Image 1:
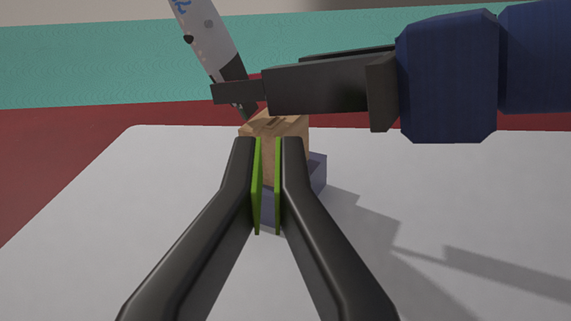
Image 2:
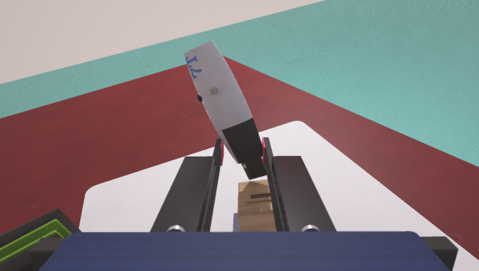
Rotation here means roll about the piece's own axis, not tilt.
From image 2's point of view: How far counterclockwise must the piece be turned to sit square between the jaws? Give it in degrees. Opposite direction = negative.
16
